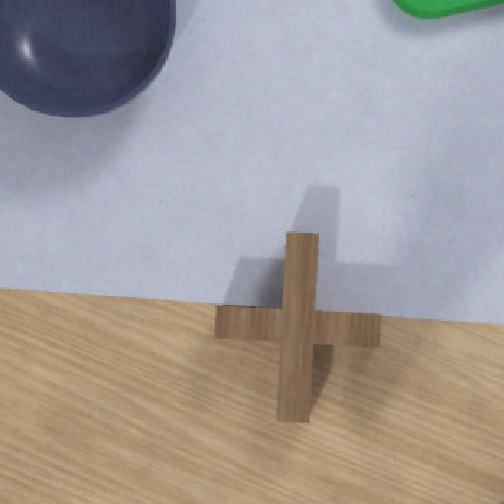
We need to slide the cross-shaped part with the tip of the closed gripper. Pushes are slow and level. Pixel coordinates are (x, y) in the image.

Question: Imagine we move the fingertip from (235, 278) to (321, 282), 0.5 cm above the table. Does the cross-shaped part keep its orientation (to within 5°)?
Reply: No

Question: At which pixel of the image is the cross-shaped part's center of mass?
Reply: (298, 326)
